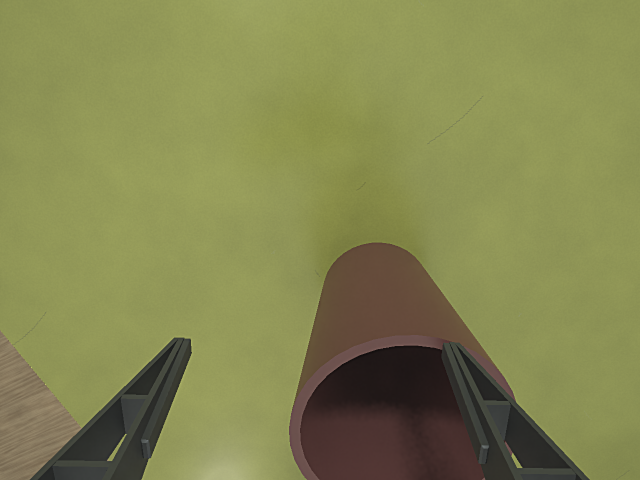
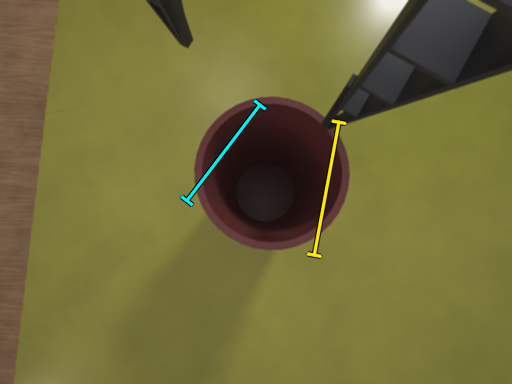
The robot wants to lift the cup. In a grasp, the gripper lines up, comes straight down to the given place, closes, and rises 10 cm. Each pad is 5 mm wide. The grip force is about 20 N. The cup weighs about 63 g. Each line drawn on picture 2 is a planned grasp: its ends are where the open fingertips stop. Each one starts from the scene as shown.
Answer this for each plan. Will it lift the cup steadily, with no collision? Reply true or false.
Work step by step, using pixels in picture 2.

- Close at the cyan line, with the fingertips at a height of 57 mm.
Open fingertips: [186, 200] and [259, 104]
Way in: clear.
The fingers overlap it by 41 mm from their tips.
They meet a corner or a slope.
That's too steep for friction to hold.
Answer: false

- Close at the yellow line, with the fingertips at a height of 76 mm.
Open fingertips: [314, 255] and [338, 122]
Way in: clear.
The fingers overlap it by 21 mm from their tips.
They meet a corner or a slope.
That's too steep for friction to hold.
Answer: false
